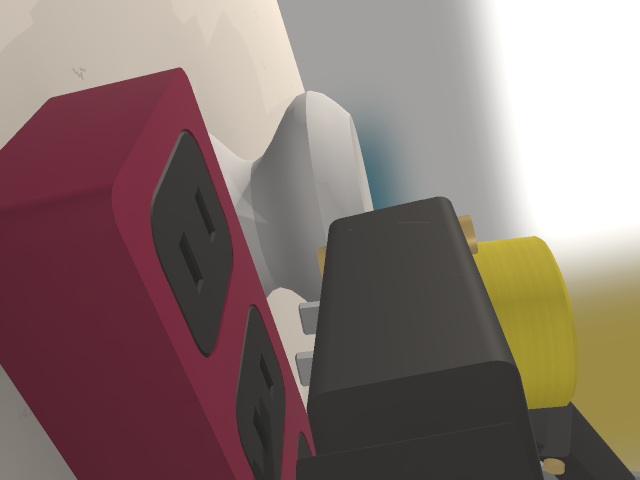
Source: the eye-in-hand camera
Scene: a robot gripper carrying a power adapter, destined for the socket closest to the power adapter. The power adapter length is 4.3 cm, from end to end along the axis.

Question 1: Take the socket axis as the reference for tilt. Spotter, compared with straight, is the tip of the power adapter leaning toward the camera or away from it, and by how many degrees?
Toward the camera, 3°
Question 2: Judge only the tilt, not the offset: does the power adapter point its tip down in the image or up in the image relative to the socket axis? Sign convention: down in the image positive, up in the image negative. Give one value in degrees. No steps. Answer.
-4
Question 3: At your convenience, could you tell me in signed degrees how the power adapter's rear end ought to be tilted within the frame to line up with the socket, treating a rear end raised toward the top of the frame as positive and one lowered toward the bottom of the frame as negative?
+4°
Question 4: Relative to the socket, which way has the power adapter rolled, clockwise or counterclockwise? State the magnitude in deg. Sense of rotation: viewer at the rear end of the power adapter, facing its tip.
Counterclockwise, 1°
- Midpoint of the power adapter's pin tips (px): (299, 343)
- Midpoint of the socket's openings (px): (264, 402)
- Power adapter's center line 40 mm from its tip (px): (536, 319)
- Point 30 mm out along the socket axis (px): (438, 373)
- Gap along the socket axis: 8 mm
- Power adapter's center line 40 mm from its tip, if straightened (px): (535, 302)
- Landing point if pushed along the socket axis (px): (256, 351)
